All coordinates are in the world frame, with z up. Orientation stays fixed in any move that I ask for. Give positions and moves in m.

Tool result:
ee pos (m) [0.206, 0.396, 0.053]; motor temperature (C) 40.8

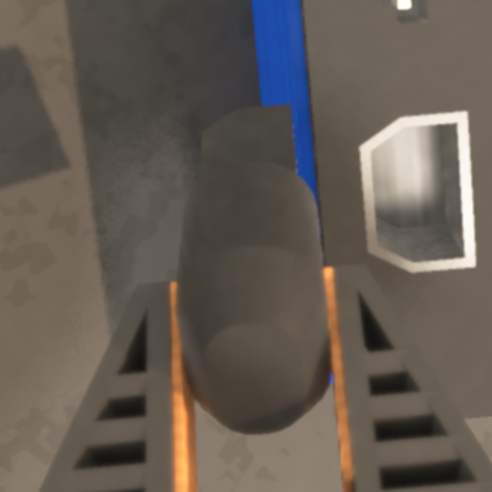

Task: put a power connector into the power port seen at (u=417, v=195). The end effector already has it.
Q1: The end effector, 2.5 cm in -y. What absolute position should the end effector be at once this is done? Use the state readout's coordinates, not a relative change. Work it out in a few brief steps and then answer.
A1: Now at [0.206, 0.396, 0.053]
Move by [0.000, -0.025, 0.000]
x: 0.206 + 0.000 = 0.206
y: 0.396 - 0.025 = 0.371
z: 0.053 + 0.000 = 0.053
Answer: [0.206, 0.371, 0.053]
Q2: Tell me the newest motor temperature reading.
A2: 40.8 C
